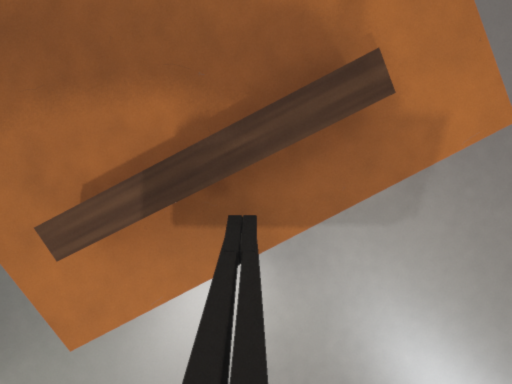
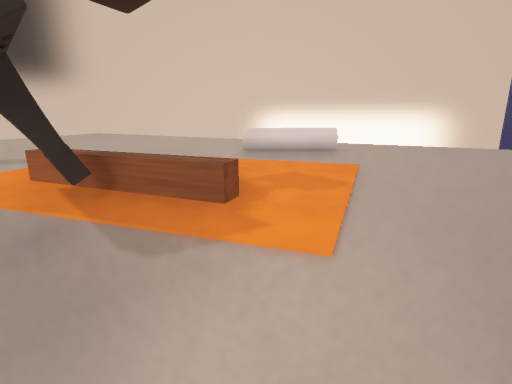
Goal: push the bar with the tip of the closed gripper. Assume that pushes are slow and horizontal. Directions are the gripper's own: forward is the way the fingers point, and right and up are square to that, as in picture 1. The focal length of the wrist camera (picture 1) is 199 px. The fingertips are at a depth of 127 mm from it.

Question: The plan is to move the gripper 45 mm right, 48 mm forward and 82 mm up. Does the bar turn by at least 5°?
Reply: Yes

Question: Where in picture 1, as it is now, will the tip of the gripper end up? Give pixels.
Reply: (322, 60)

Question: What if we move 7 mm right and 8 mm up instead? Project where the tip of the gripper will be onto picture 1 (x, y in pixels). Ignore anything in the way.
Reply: (253, 213)

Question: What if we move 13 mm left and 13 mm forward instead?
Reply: (225, 208)

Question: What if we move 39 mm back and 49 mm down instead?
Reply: (242, 319)

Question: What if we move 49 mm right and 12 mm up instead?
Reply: (324, 209)
